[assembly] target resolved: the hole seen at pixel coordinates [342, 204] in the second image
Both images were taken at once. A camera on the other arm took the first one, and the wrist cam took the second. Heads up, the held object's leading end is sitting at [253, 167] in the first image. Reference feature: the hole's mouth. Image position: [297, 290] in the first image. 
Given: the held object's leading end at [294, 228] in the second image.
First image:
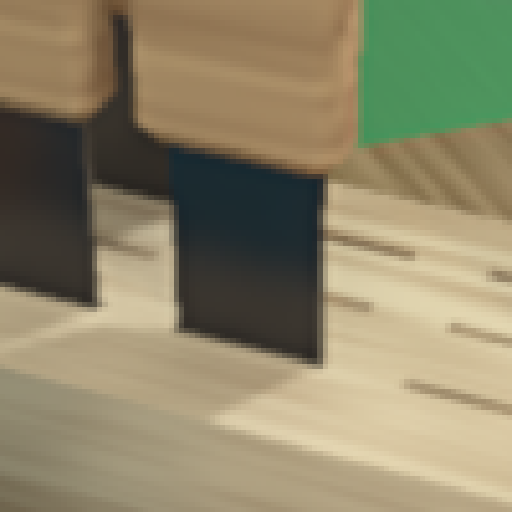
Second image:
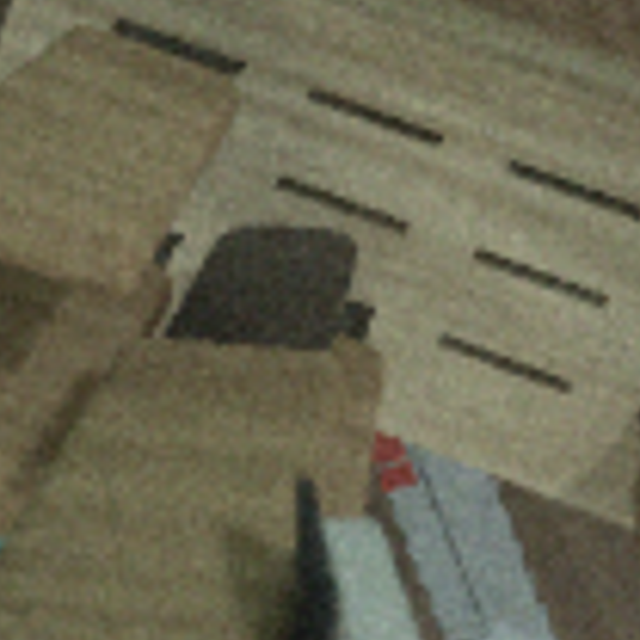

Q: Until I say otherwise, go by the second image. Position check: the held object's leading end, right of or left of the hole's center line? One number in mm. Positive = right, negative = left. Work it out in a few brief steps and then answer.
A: Tip at [294, 228], hole at [342, 204]
Gap along the axis ≈ 14.6 mm
Pushed straight in, it lands at [304, 200]
Its miss has a component of 37.3 px left
Scale that way ≈ 7.53 px/mm
Offset = 37.3 / 7.53 = 5.0 mm
Final answer: -5.0

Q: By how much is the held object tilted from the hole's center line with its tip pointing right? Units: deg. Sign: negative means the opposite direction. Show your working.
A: Tip at [294, 228]
50 mm back along its center line: [243, 353]
If it were straight, that would be at [247, 355]
The difference has a component of 4.4 px left
At about 9.79 px/mm, that's 4.4 / 9.79 = 0.4 mm
Its back end leans asin(0.4 / 50) = 0° that way
Final answer: 0

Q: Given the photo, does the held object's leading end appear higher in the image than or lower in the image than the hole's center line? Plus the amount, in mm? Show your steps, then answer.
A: Tip at [294, 228], hole at [342, 204]
Gap along the axis ≈ 14.6 mm
Pushed straight in, it lands at [304, 200]
Its miss has a component of 2.6 px up in the image
Scale that way ≈ 7.27 px/mm
Offset = 2.6 / 7.27 = 0.4 mm
Final answer: 0.4 mm higher

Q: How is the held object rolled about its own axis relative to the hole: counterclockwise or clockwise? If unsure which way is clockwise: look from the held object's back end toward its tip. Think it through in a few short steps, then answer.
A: Across its tip, its midline runs from [250, 225] to [338, 231]
Matched to the hole, that would run from [252, 213] to [336, 244]
So it's rolled about 18° counterclockwise
Final answer: counterclockwise

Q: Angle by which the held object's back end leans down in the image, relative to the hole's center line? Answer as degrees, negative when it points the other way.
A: 0
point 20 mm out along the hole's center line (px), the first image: [298, 125]
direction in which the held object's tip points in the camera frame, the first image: [0.00, 0.73, 0.68]
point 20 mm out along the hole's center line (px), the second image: [330, 244]
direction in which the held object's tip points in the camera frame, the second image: [0.21, -0.19, 0.96]
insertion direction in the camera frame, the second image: [0.20, -0.20, 0.96]
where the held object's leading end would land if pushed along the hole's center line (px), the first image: [254, 285]
